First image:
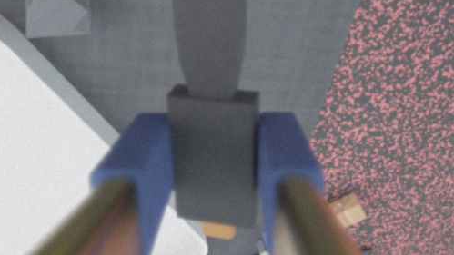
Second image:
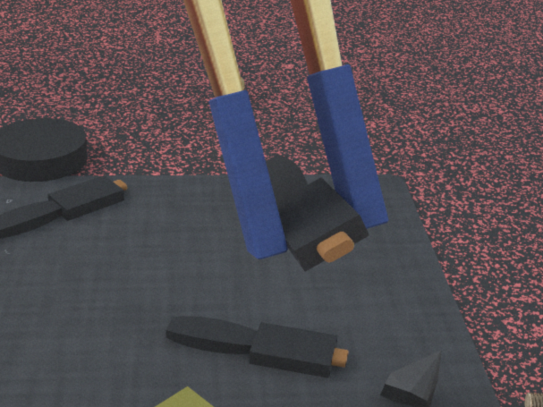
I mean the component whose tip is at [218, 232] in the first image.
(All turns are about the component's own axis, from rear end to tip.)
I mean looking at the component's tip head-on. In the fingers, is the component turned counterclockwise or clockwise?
counterclockwise
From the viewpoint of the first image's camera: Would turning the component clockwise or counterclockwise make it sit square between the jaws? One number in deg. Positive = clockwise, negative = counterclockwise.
-14
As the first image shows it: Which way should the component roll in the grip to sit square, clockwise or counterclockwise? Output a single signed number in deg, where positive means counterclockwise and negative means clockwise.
14
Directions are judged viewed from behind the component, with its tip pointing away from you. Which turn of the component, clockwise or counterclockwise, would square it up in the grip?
counterclockwise
